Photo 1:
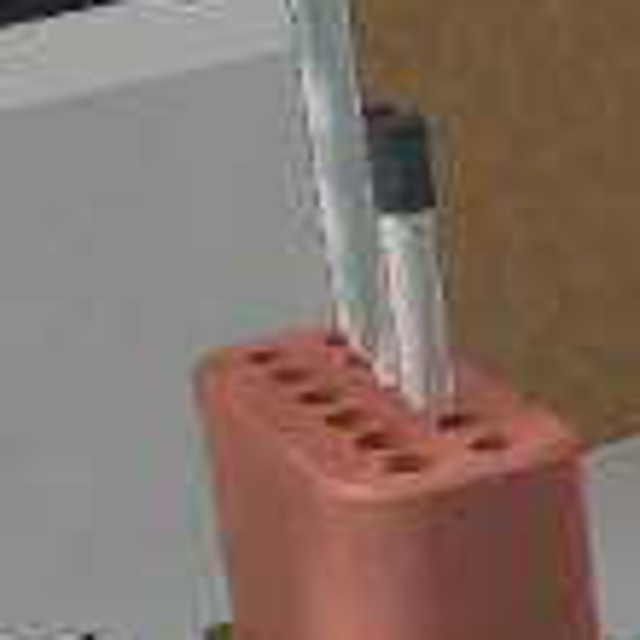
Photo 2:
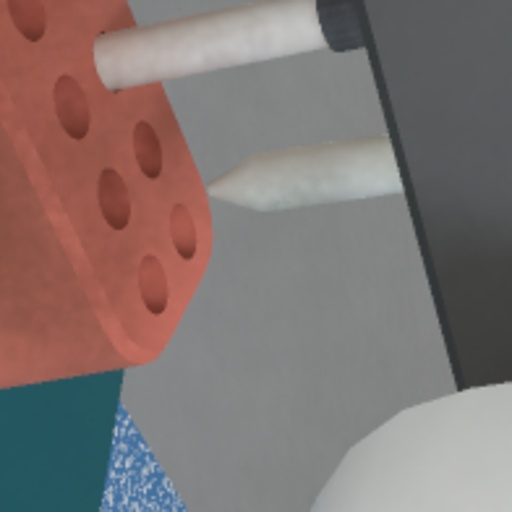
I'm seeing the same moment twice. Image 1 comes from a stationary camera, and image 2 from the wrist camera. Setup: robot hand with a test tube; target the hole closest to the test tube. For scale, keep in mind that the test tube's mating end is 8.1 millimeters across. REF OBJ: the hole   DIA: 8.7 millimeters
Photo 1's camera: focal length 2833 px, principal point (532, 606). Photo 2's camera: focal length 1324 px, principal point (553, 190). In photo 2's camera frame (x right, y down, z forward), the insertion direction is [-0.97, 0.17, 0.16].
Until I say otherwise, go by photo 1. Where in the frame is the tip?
(369, 360)
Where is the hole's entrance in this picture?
(379, 440)
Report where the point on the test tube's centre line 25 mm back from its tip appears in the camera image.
(348, 210)
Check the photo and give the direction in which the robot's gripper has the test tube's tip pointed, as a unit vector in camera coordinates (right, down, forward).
[0.11, 0.90, 0.42]
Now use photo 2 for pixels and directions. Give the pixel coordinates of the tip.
(210, 189)
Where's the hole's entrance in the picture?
(114, 199)
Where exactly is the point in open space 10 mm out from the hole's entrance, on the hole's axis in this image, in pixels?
(181, 186)
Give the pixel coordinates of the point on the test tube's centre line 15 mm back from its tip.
(315, 174)
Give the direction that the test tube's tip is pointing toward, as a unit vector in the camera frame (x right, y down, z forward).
[-0.98, 0.14, 0.15]
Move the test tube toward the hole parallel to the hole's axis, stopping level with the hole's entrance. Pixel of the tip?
(117, 207)
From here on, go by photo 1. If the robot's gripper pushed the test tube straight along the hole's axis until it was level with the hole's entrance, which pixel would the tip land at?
(380, 442)
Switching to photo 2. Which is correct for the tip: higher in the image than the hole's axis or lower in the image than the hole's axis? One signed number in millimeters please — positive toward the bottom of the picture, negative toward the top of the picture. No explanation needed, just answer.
+1.2
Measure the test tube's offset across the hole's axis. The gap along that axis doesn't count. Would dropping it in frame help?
No
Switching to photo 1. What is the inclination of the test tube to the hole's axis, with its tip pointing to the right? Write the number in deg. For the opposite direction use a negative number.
0.0
